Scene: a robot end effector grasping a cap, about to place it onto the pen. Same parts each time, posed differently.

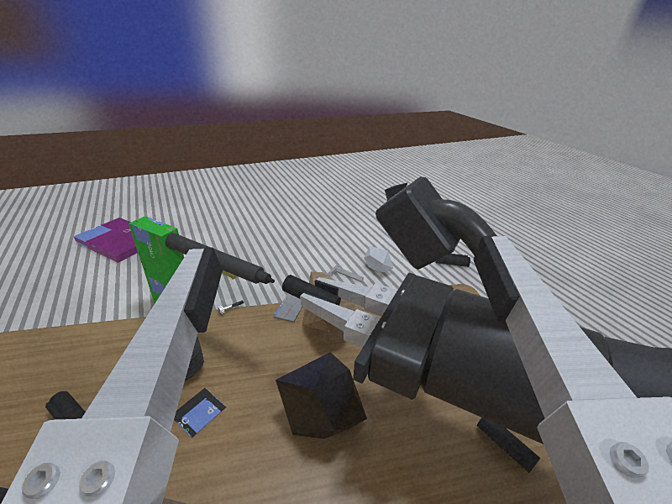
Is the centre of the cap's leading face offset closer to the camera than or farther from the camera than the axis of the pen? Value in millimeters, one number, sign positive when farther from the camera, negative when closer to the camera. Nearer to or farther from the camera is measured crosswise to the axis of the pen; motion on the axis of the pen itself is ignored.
-2.3
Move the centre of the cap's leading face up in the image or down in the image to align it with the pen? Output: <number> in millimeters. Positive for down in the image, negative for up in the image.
2.8

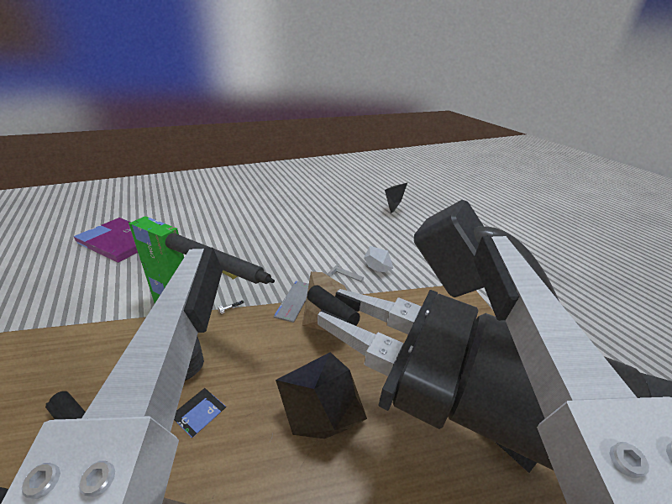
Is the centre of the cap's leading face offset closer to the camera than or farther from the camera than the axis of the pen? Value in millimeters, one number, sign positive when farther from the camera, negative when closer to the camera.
5.1
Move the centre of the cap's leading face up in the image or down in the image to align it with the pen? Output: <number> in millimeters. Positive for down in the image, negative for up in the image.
3.1

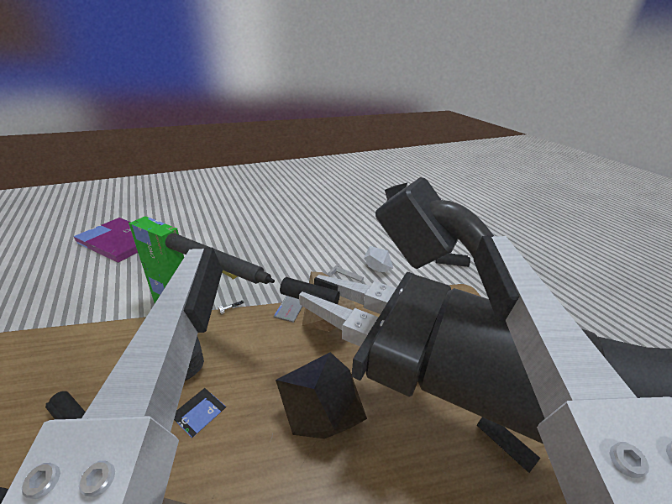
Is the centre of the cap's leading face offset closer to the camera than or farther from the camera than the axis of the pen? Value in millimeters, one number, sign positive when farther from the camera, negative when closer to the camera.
-2.3
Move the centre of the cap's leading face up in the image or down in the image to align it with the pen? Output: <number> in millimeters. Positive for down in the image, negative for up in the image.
0.1

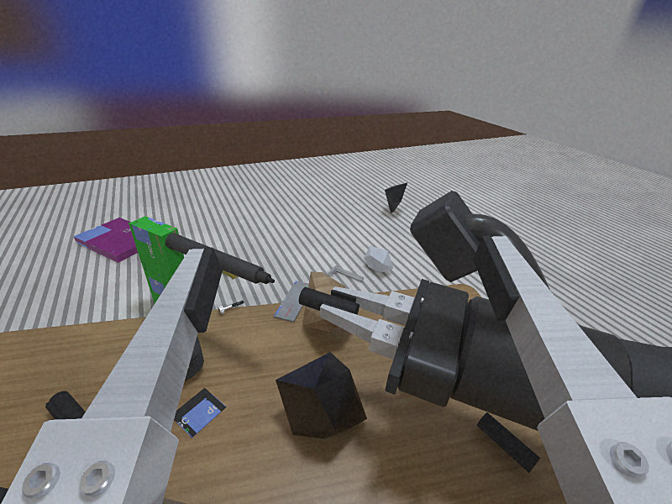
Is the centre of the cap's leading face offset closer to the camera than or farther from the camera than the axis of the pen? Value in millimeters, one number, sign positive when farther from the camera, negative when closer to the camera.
1.4
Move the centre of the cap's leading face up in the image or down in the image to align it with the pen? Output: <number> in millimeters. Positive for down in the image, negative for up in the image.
-1.5

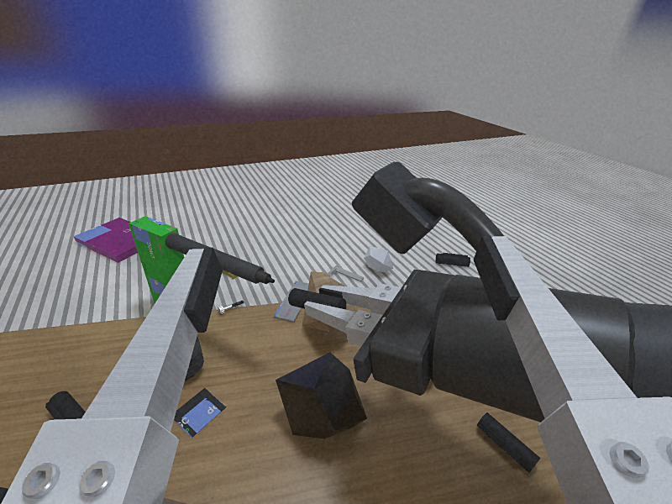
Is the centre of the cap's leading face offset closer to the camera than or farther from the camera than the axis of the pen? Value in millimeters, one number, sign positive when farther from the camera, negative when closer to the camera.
3.9
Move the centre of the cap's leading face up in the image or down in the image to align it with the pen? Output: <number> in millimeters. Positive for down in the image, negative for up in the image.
-4.9

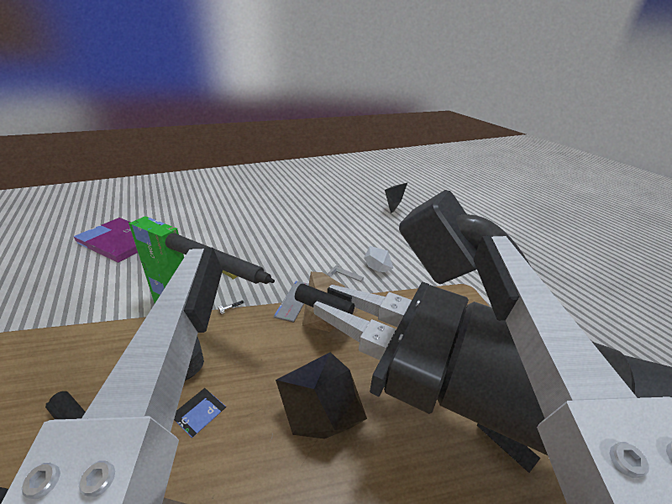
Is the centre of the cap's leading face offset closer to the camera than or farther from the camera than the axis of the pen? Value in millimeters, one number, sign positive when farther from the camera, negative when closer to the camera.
0.0
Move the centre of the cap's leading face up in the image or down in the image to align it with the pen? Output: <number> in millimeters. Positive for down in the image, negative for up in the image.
0.0
